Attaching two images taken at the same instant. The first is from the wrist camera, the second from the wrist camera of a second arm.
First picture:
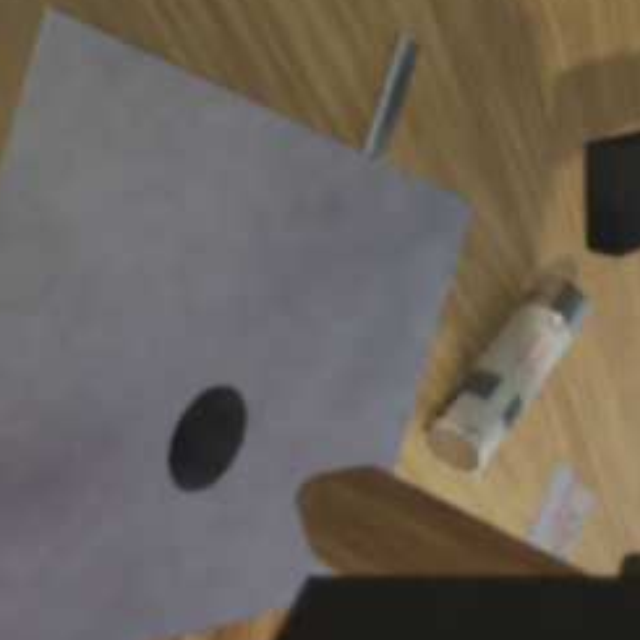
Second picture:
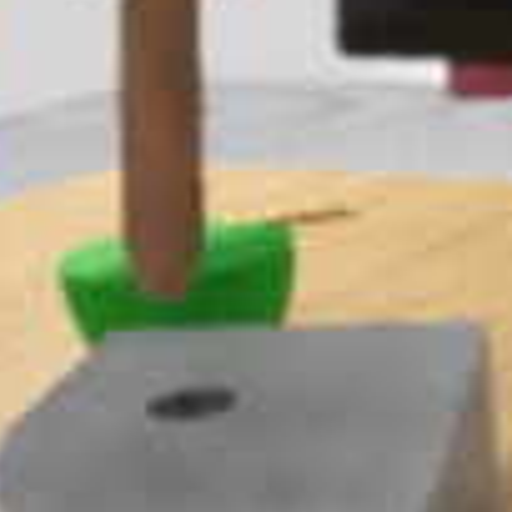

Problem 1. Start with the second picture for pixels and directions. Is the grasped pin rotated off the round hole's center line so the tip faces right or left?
left

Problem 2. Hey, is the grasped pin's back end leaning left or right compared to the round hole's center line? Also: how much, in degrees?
right, 5°

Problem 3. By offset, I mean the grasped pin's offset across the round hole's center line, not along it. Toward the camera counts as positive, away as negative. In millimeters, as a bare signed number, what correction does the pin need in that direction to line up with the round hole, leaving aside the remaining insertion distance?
0.8

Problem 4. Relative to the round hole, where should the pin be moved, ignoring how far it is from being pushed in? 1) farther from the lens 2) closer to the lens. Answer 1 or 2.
2

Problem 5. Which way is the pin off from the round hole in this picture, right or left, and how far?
Left, 2.1 mm

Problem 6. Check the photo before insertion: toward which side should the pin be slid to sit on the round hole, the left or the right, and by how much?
The right, 2.1 mm

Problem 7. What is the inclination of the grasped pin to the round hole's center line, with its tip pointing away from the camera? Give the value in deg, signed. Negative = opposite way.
-20

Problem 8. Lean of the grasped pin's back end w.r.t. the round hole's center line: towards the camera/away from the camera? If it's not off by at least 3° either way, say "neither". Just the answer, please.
away

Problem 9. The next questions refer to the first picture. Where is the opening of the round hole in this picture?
[209, 438]

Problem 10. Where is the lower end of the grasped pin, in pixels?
[316, 495]

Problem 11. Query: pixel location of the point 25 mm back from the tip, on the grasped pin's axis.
[439, 564]

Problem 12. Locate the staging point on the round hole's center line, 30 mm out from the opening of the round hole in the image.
[400, 506]

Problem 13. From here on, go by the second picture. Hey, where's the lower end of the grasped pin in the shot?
[165, 298]

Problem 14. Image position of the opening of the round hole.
[191, 403]

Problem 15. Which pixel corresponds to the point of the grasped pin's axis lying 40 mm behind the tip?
[160, 57]

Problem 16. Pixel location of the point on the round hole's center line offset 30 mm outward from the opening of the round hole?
[169, 225]

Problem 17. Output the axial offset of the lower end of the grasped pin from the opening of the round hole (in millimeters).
18.0 mm

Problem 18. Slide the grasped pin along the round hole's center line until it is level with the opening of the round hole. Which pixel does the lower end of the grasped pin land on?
[178, 403]

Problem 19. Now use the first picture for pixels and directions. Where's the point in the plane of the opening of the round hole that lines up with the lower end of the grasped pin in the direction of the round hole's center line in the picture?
[203, 454]

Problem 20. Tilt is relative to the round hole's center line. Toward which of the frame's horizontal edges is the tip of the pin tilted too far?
Toward the top edge
